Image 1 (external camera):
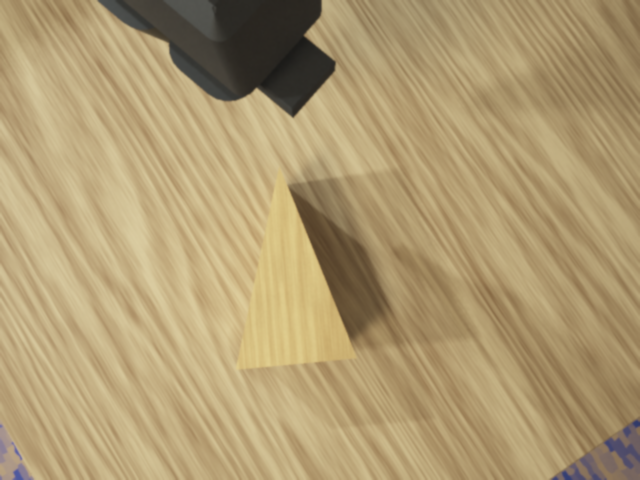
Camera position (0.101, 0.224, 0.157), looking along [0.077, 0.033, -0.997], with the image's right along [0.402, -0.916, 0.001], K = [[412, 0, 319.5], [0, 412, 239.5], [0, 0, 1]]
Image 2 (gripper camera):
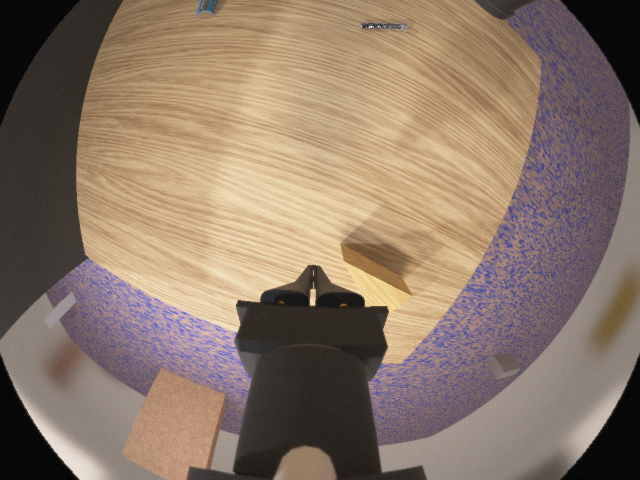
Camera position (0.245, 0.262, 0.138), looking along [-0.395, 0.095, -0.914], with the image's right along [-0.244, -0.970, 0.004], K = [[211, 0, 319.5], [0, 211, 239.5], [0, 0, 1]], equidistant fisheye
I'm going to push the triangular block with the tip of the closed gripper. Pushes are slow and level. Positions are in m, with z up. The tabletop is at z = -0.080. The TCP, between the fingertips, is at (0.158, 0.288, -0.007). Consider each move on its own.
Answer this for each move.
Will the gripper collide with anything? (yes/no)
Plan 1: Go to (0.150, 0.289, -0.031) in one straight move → no
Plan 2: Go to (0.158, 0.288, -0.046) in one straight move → no
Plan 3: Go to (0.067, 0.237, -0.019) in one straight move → no
